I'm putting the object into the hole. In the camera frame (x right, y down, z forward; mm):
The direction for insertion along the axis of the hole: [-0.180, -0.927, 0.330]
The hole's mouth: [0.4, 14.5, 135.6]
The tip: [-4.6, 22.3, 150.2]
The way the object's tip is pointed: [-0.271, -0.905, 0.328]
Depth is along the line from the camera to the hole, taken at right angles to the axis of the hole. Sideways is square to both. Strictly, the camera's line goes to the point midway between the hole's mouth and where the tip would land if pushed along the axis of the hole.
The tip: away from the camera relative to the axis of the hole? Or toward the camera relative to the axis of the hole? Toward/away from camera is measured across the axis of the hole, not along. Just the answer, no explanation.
away

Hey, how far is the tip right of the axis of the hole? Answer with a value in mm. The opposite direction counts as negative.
-5.7

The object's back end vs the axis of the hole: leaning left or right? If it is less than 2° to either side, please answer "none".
right
